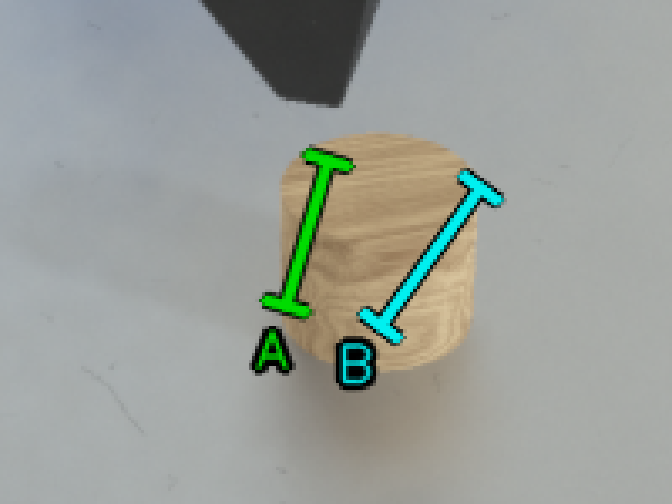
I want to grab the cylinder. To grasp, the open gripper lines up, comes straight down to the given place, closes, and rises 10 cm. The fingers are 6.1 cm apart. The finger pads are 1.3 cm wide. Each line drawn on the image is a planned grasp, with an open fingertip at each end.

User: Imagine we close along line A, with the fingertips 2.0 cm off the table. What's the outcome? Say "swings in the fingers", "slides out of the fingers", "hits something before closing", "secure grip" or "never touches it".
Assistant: secure grip
